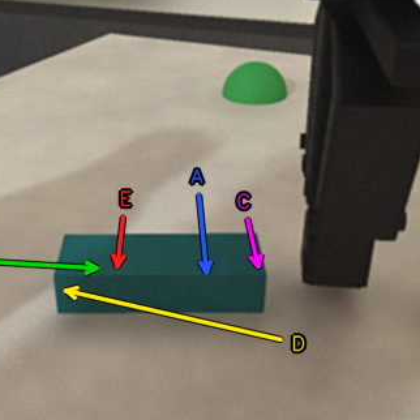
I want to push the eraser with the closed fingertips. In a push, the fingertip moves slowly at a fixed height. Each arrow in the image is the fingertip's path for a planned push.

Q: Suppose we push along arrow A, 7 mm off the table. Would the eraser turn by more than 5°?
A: Yes.
